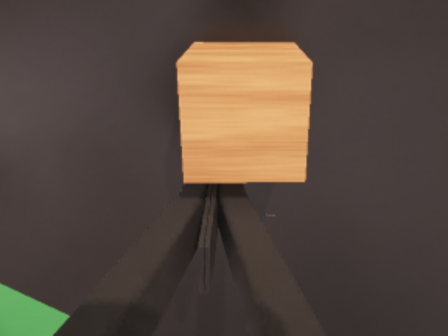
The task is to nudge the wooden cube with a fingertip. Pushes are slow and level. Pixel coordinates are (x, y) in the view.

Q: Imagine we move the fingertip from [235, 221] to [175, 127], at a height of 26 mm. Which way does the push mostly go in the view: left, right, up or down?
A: up

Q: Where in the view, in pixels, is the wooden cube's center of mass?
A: [244, 105]

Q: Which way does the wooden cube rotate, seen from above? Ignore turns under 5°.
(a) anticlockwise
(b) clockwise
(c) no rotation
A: b
